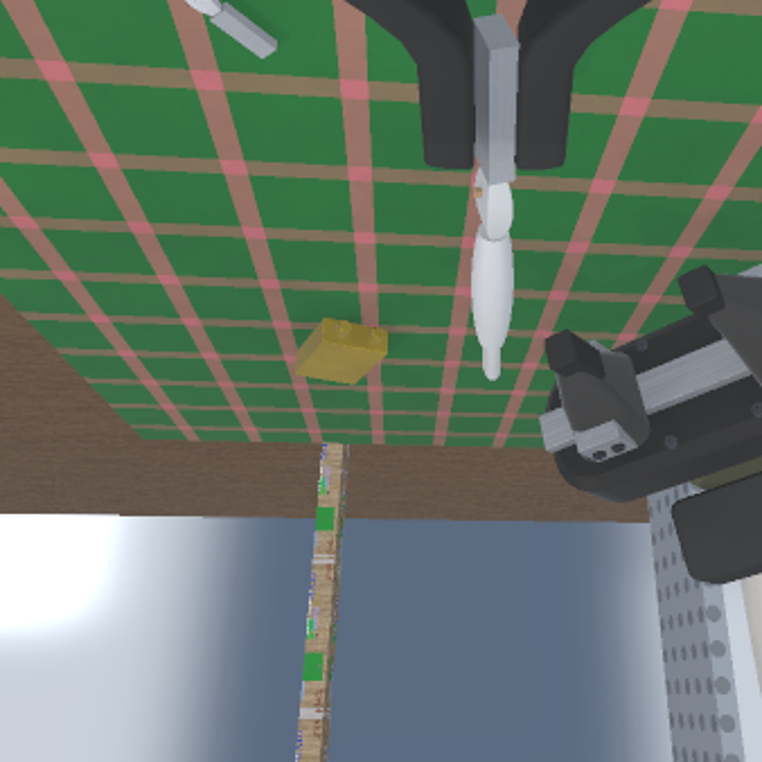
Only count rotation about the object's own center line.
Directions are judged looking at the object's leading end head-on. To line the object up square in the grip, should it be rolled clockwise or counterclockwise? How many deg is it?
17° counterclockwise
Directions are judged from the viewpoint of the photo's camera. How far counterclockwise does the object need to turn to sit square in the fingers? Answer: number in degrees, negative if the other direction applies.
-17
